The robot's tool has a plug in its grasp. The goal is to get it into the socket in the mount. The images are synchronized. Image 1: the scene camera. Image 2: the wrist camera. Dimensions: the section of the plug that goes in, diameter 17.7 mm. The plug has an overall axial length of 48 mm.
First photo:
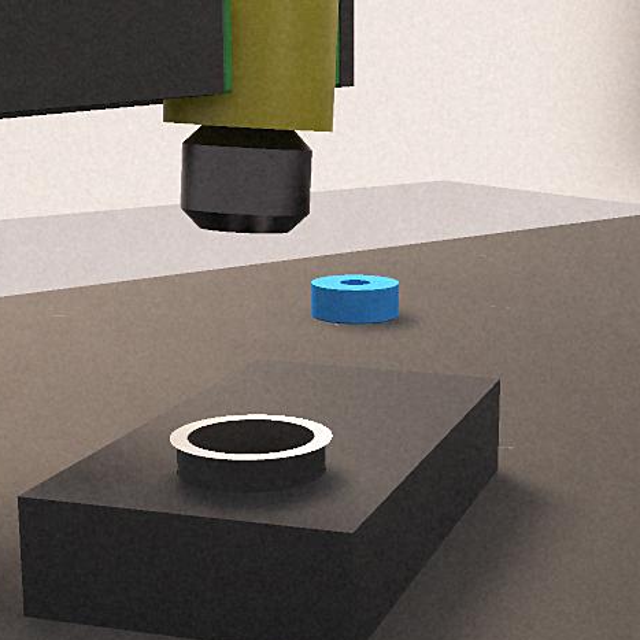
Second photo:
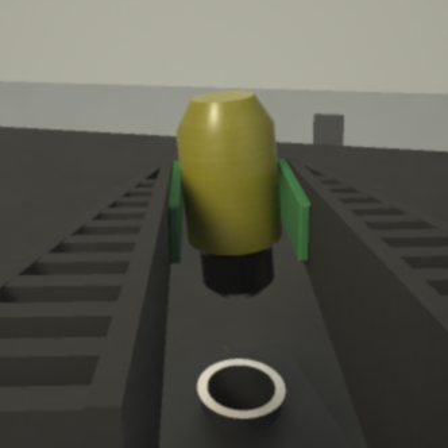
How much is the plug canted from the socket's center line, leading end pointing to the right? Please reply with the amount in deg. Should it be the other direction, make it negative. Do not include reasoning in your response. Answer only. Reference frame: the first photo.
-3
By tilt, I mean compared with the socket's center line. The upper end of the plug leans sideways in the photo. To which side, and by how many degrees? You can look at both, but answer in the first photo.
Right, 3°
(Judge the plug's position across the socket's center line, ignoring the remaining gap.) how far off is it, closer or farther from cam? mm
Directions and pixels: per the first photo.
farther, 1.1 mm
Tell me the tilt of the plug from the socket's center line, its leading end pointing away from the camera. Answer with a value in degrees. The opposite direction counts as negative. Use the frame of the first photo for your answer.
-4
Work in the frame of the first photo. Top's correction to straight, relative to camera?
4° toward the camera.
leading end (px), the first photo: (244, 229)
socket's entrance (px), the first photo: (251, 436)
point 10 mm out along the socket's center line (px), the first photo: (250, 367)
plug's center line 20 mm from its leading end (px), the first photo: (249, 82)
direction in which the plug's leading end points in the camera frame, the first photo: [-0.06, 0.98, 0.17]
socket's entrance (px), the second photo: (241, 386)
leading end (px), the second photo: (239, 286)
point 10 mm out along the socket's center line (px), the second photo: (241, 352)
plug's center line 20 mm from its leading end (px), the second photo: (232, 211)
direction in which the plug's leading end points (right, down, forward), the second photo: [0.10, 0.97, 0.21]
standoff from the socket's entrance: 29.4 mm
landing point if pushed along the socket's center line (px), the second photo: (239, 389)
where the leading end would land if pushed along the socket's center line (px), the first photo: (247, 434)
